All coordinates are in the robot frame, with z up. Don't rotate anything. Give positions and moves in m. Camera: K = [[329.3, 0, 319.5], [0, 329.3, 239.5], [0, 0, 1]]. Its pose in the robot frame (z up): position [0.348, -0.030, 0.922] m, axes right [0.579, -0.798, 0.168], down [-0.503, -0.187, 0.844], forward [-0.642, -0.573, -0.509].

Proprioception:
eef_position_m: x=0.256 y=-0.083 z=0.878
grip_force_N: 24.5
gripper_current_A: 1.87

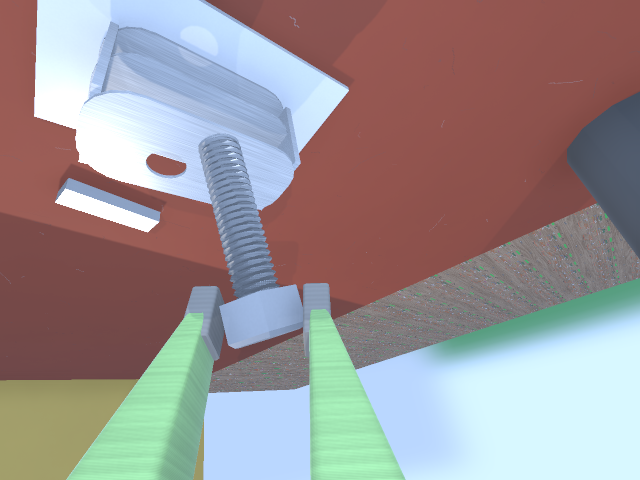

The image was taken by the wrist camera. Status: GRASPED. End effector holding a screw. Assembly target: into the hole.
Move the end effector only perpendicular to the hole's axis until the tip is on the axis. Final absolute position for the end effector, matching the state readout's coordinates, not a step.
x=0.226 y=-0.071 z=0.878
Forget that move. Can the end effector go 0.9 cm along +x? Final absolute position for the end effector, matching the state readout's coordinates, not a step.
x=0.265 y=-0.083 z=0.878
